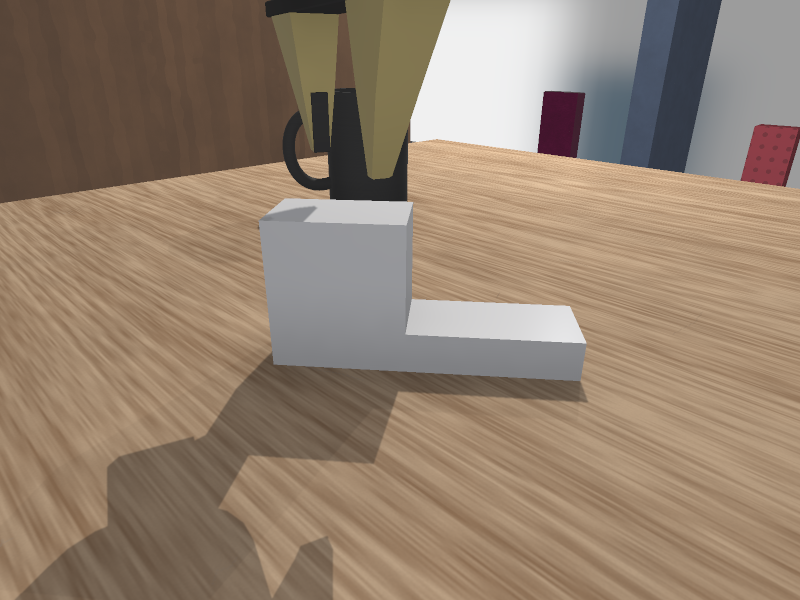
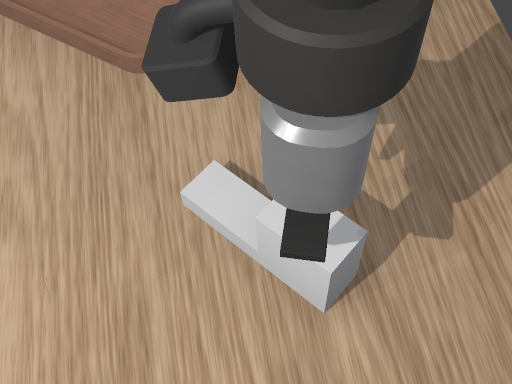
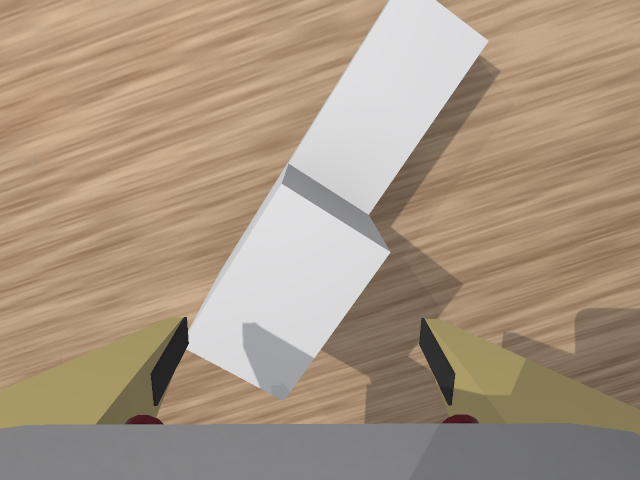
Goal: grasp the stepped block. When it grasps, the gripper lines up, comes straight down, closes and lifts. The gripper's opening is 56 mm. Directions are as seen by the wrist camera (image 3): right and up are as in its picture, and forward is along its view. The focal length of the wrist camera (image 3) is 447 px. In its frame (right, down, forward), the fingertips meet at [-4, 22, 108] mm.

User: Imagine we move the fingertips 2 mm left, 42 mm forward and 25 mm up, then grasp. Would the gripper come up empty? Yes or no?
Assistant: No

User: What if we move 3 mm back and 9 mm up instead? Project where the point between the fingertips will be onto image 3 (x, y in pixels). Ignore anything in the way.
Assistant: [304, 294]
